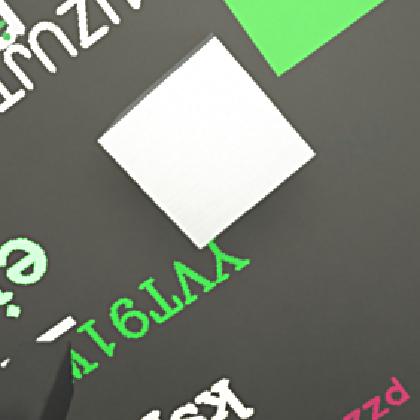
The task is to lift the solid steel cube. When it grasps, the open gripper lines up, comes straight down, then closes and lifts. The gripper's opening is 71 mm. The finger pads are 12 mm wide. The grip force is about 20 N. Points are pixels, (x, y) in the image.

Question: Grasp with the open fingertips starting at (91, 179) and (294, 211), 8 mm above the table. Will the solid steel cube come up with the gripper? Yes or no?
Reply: No
